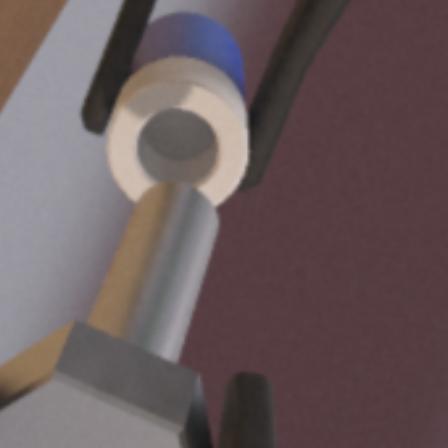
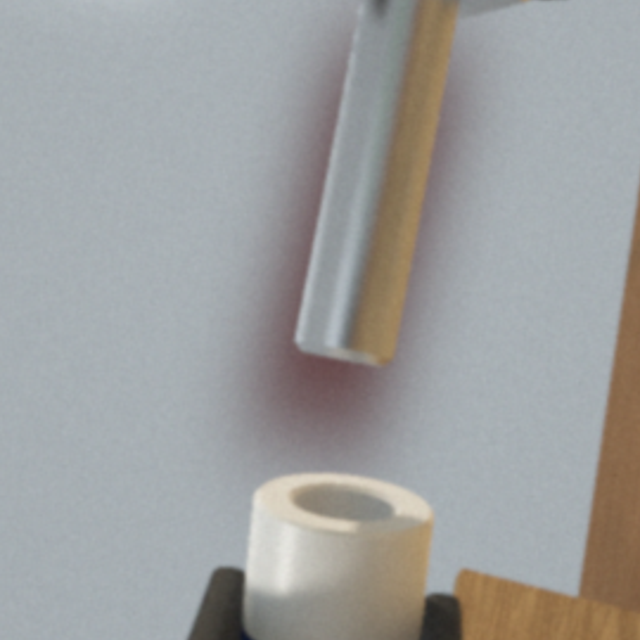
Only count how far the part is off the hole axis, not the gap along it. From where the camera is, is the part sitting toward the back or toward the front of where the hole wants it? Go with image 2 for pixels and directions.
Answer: back
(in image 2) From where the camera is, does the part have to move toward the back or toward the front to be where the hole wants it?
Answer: front
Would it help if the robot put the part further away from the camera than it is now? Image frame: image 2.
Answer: No
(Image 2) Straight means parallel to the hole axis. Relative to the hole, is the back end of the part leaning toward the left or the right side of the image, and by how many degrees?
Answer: Toward the right side, 5 degrees
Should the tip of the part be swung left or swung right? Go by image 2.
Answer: It should be swung right.
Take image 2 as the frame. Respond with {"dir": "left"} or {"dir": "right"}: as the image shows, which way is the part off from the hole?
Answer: {"dir": "left"}
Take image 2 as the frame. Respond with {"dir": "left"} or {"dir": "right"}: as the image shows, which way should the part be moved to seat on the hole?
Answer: {"dir": "right"}
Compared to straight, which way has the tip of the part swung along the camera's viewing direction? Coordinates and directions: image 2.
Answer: Toward the camera
